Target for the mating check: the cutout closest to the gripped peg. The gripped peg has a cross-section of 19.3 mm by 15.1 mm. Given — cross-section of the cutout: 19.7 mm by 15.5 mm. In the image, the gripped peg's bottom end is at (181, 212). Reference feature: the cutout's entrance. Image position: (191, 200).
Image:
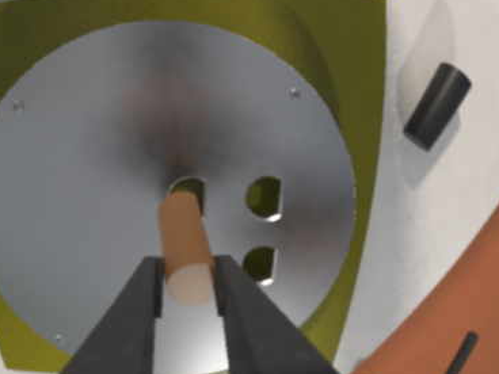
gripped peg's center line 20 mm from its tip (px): (187, 244)
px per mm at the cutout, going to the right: 2.3
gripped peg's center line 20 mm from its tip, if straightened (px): (182, 234)
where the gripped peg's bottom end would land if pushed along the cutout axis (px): (180, 199)

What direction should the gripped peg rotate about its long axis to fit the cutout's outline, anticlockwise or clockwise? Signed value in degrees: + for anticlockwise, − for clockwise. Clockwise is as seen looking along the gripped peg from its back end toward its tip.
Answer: 0.2

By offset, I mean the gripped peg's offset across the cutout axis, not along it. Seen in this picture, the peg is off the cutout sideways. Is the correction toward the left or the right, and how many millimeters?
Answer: Toward the right, 5 mm

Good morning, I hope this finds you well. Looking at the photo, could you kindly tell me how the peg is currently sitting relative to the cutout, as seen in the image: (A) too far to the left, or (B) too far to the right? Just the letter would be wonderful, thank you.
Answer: A

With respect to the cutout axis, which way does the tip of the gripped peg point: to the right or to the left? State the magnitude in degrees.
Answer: 4.7° left

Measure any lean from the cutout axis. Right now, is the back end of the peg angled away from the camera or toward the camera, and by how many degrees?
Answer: Away from the camera, 13.0 degrees
